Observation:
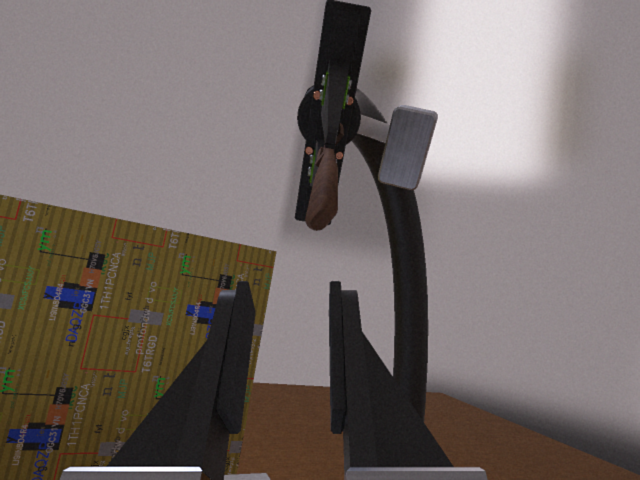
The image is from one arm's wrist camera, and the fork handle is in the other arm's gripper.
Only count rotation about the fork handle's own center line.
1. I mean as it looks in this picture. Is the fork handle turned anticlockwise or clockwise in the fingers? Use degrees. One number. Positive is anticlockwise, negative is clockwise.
-29

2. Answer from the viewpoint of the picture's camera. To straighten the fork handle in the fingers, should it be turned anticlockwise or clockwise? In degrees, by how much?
anticlockwise, 29 degrees

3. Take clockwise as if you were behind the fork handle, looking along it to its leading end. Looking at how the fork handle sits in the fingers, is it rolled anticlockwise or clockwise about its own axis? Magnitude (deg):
anticlockwise, 29 degrees
